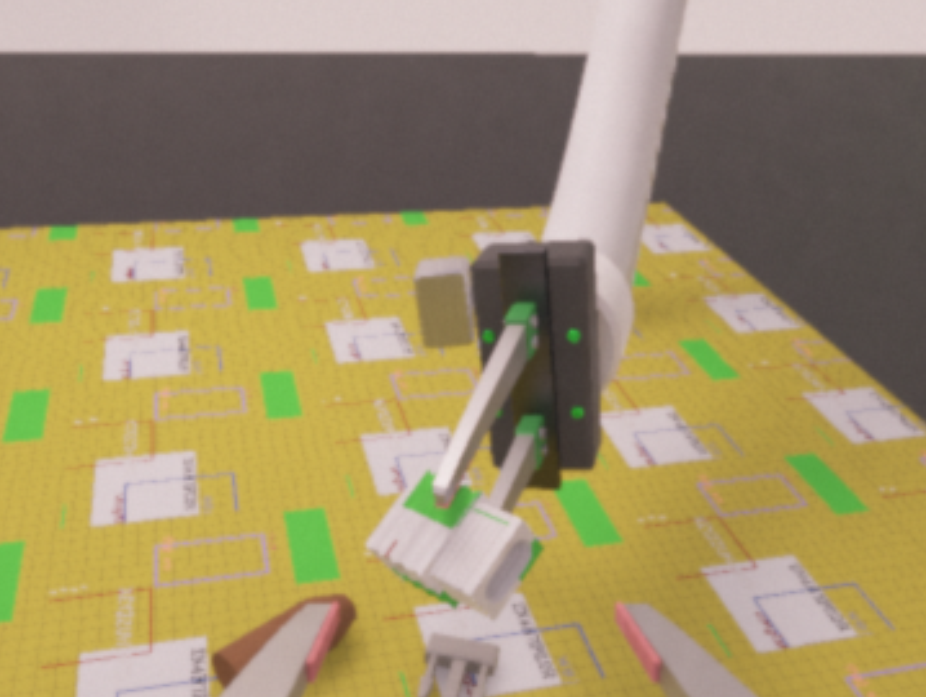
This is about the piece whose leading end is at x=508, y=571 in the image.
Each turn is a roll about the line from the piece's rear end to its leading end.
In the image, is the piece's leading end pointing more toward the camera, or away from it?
Toward
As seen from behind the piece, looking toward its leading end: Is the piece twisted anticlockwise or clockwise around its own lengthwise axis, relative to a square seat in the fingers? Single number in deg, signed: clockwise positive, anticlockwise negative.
29
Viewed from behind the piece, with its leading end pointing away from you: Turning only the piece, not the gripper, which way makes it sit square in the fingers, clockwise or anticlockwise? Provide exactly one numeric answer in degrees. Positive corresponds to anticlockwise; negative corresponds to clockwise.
29
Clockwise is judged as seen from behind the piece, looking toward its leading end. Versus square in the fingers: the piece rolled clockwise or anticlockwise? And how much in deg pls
Clockwise, 29°
